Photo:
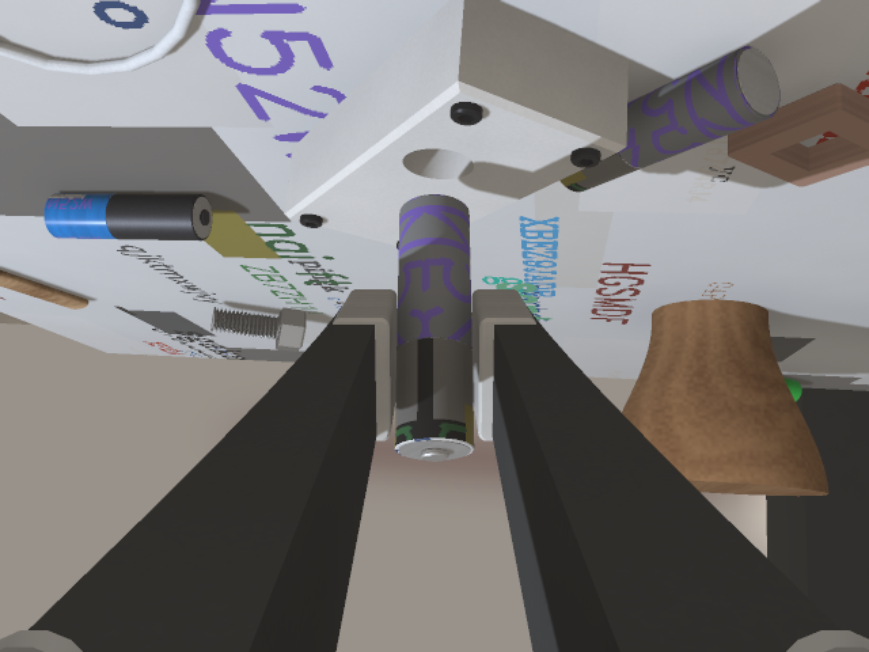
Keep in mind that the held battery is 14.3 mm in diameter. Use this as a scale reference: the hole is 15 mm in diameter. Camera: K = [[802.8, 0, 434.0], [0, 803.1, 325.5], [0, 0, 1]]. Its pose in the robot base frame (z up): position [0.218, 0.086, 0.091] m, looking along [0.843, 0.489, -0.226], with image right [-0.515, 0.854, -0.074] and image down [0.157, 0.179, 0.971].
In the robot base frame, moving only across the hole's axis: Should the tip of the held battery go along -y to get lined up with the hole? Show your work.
Move right ≈ 0.0 mm, along [-0.49, 0.87, 0.00]
Move farther from the camera ≈ 1.4 mm, along [0.87, 0.49, 0.00]
y: 0.0 × 0.87 + 1.4 × 0.49 = 0.7 mm
Answer: no
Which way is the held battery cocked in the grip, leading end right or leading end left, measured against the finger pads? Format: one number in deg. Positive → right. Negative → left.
0
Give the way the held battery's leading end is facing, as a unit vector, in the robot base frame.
[0.20, 0.04, -0.98]
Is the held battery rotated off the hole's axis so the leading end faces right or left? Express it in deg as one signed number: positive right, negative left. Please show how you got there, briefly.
Leading end at (434, 212)
50 mm back along its center line: (434, 451)
If it were straight, that would be at (415, 459)
The difference has a component of 18.2 px right
At about 5.41 px/mm, that's 18.2 / 5.41 = 3.4 mm
Its back end leans asin(3.4 / 50) = 4° that way, so its leading end points left
Answer: -4
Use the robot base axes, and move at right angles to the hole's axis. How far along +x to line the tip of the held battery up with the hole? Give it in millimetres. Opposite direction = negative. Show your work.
Move right ≈ 0.0 mm, along [-0.49, 0.87, 0.00]
Move farther from the camera ≈ 1.4 mm, along [0.87, 0.49, 0.00]
x: 0.0 × -0.49 + 1.4 × 0.87 = 1.2 mm
Answer: 1.2
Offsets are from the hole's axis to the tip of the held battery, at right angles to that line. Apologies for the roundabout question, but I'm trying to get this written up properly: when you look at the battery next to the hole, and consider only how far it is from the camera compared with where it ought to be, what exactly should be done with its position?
Move it farther from the camera
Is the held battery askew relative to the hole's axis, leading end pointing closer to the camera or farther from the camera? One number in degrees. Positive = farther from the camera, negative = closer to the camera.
11
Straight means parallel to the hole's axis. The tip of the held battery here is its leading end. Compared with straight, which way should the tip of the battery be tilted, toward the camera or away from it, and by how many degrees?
Toward the camera, 11°
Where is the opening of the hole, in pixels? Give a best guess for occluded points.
(438, 164)
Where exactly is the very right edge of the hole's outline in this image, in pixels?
(474, 167)
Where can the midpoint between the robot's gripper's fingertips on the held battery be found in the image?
(434, 341)
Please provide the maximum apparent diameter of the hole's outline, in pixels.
71
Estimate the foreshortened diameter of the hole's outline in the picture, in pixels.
30
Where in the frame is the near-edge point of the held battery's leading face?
(435, 192)
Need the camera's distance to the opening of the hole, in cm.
17.1 cm
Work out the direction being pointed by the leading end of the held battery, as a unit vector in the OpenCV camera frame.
[0.00, -0.91, 0.41]
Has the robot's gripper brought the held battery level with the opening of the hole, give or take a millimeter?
no
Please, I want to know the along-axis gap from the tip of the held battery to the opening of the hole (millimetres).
11.2
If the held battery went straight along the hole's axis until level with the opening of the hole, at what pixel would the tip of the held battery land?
(438, 161)
